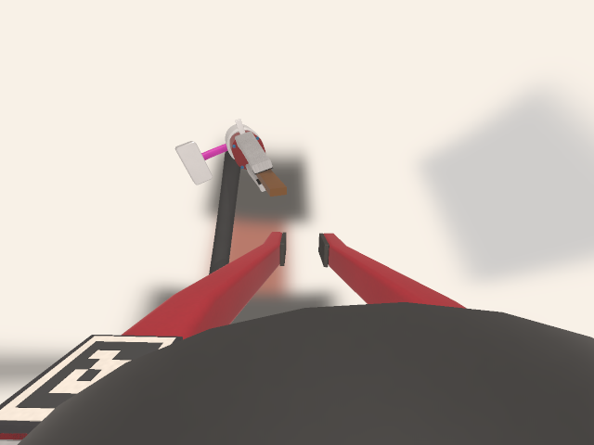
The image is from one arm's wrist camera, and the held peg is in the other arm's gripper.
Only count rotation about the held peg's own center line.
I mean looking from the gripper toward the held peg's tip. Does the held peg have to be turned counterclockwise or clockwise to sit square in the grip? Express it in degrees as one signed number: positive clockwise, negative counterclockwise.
15.4
